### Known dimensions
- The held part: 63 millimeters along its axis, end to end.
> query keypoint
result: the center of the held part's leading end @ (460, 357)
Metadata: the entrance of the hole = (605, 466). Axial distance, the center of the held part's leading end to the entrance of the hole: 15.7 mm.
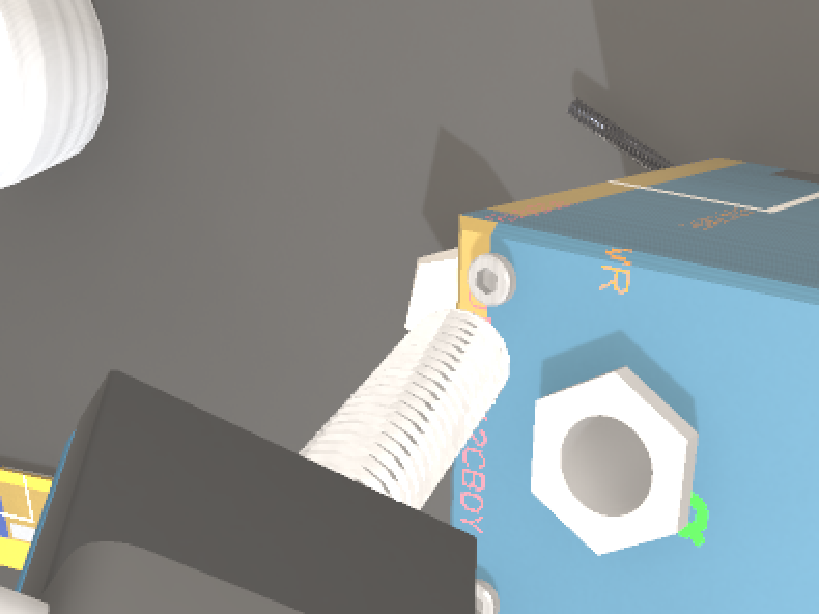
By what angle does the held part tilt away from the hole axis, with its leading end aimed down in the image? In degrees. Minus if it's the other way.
-14.7
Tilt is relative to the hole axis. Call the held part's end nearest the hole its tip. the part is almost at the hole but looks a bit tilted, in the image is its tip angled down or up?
its tip is angled up.
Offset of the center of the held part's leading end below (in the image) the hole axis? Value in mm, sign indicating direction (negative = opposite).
-15.7
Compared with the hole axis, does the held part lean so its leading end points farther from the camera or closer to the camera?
farther
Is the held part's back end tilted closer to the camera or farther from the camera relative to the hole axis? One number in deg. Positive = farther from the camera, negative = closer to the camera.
-10.8
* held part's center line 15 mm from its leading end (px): (407, 423)
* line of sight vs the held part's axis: 27.9 degrees
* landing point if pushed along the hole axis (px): (546, 324)
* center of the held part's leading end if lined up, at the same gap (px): (527, 512)
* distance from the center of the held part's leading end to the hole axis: 15.7 mm
